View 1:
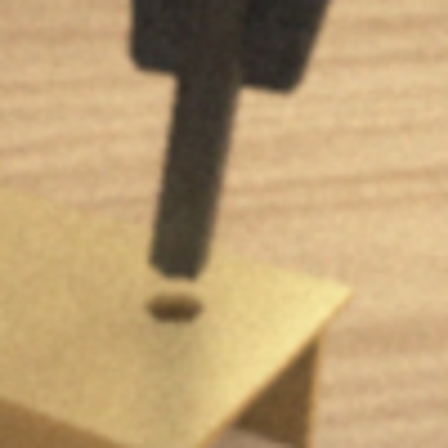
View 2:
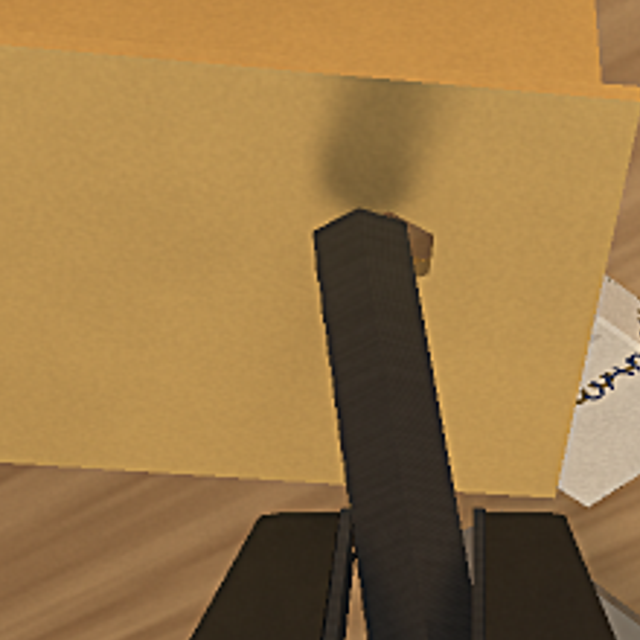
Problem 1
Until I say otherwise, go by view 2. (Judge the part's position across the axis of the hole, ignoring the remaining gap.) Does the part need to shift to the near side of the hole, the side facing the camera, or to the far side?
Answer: far

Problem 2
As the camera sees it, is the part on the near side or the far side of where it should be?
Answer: the near side

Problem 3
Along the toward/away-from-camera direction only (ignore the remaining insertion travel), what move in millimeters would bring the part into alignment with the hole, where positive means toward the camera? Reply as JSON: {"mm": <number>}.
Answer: {"mm": -5.5}

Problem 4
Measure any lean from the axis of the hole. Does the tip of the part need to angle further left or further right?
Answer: Further right

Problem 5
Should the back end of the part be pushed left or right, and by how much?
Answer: Left, 9°

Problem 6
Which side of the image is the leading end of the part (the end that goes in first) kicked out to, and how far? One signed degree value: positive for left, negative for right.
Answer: 9°

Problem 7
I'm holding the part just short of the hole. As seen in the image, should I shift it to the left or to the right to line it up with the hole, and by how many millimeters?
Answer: To the right, 2.5 mm

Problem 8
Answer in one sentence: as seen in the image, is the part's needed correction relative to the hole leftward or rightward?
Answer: Its needed correction is rightward.

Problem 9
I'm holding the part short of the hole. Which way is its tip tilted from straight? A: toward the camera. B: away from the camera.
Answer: A

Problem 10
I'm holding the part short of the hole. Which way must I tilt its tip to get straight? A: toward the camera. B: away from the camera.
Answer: B

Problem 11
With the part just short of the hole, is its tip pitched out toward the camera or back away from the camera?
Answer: Out toward the camera

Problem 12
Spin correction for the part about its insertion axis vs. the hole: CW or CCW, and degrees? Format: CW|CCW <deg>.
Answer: CW 6

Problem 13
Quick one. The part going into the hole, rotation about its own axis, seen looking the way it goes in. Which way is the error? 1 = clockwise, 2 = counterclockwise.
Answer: 2

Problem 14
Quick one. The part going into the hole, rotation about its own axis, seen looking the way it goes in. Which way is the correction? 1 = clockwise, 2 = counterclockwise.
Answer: 1
